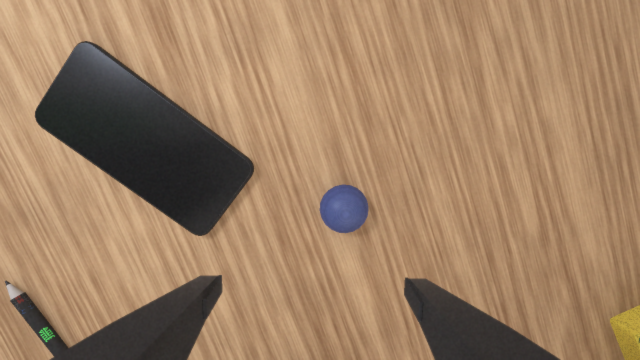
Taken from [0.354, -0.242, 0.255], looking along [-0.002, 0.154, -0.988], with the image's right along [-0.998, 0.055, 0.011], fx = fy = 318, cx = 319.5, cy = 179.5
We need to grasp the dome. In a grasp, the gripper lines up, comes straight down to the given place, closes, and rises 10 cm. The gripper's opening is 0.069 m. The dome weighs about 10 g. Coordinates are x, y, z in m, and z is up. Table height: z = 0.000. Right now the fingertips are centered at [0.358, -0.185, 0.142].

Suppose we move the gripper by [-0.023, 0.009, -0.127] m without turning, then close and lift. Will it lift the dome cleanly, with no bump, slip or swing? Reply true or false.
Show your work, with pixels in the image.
Open fingertips: [300, 215] and [388, 217]
Their height above the table: 0.015 m
Way in: clear.
The fingers overlap it by 0.005 m from their tips.
They meet a corner or a slope.
That's too steep for friction to hold.
Answer: false
